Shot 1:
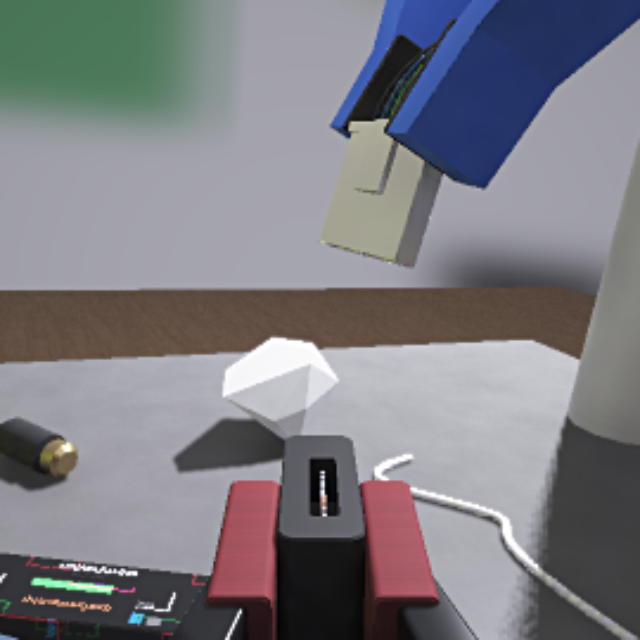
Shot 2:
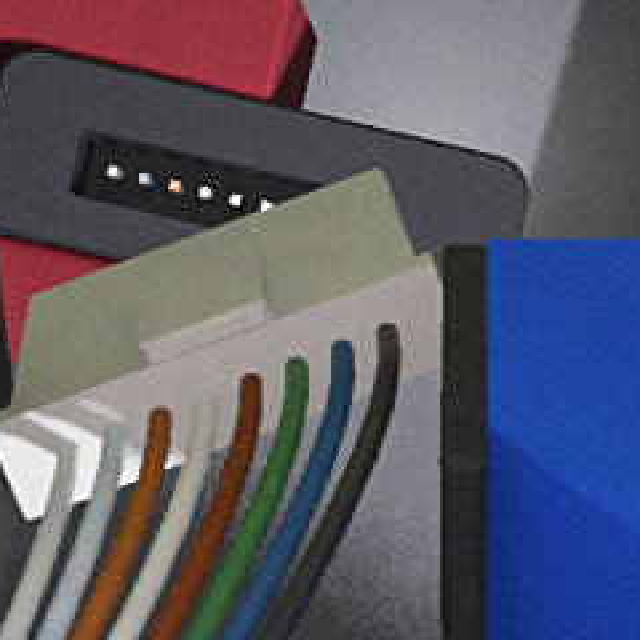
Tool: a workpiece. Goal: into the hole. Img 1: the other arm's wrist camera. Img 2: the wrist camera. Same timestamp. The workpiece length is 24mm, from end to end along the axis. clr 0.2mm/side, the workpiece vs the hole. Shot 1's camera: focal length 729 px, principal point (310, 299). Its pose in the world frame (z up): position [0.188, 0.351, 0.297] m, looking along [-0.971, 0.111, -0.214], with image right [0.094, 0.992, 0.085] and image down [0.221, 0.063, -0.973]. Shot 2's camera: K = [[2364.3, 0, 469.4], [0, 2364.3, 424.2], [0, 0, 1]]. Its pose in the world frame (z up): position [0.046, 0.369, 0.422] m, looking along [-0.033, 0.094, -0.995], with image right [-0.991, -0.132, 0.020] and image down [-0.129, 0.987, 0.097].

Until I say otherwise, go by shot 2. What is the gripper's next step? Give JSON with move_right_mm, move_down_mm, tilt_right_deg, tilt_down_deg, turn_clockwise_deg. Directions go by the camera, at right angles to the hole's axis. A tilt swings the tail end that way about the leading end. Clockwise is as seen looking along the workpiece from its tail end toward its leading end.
{"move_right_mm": -2.6, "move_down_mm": -8.0, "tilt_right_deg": -5, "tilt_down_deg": -18, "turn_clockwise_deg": 34}

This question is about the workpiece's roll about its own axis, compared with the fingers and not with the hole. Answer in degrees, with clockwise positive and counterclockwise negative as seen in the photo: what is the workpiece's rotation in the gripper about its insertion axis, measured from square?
-19°
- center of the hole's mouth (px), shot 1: (323, 484)
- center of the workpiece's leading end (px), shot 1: (363, 254)
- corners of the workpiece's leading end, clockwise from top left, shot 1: (317, 241), (394, 262), (415, 269), (337, 248)
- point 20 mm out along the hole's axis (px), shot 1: (323, 383)
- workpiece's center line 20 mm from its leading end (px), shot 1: (396, 148)
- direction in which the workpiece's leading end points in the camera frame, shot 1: [-0.29, 0.96, 0.05]
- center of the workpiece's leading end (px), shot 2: (218, 267)
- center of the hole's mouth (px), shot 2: (219, 194)
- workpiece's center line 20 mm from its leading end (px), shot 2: (226, 368)
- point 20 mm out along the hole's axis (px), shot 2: (201, 171)
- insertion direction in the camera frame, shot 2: [-0.04, -0.02, 1.00]
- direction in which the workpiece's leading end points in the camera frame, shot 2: [-0.12, -0.33, 0.94]
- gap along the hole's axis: 43 mm
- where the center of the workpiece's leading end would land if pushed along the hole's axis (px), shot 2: (252, 295)
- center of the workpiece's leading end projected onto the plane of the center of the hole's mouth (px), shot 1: (360, 474)
